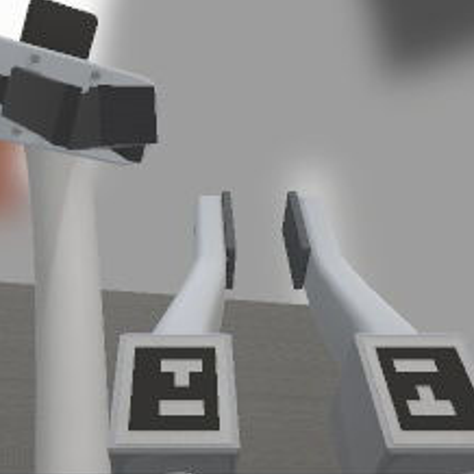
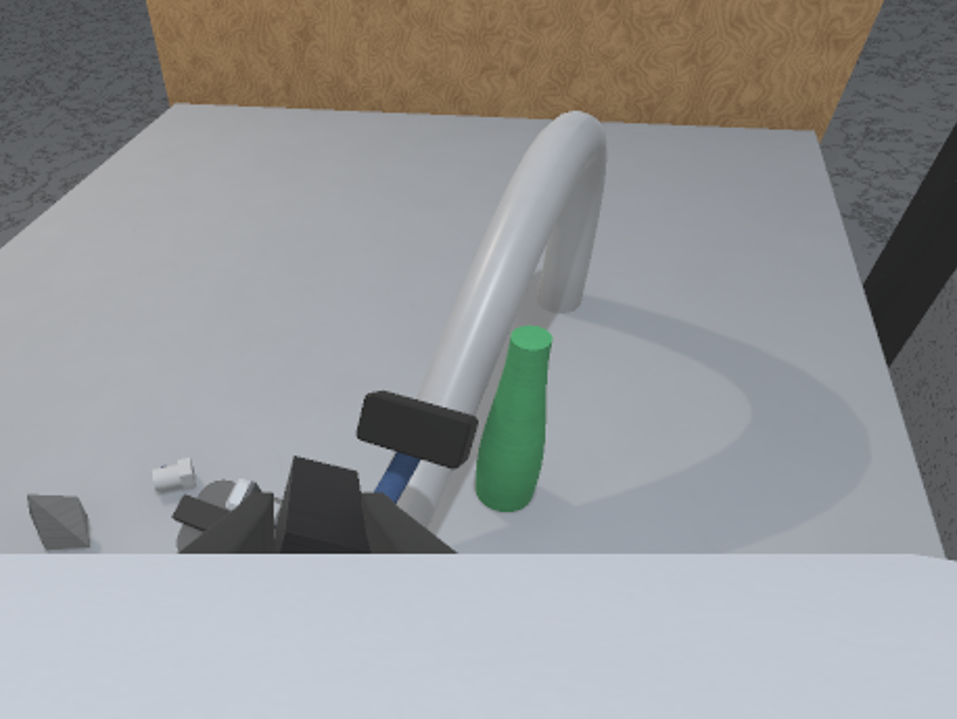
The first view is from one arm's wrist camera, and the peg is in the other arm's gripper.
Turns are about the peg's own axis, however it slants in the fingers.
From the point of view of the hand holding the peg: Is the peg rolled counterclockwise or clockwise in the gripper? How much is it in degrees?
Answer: clockwise, 14°
